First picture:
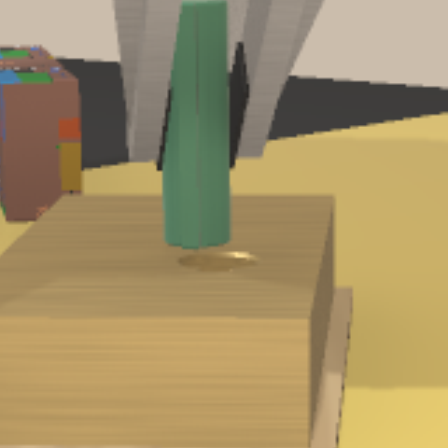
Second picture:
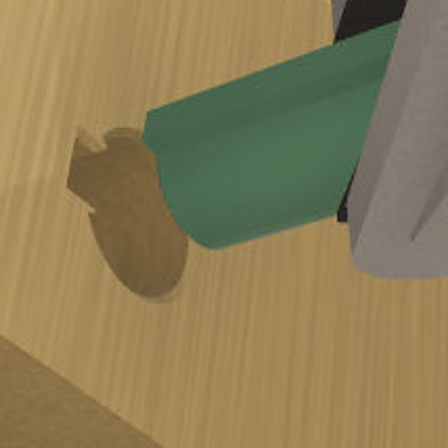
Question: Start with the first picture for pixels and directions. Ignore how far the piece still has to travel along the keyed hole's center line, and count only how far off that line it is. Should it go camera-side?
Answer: Yes.
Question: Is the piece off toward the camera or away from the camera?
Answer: away from the camera
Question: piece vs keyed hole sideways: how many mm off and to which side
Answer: 3 mm, left
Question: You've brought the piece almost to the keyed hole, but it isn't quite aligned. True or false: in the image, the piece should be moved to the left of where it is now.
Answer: False
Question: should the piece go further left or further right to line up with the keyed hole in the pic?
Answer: further right
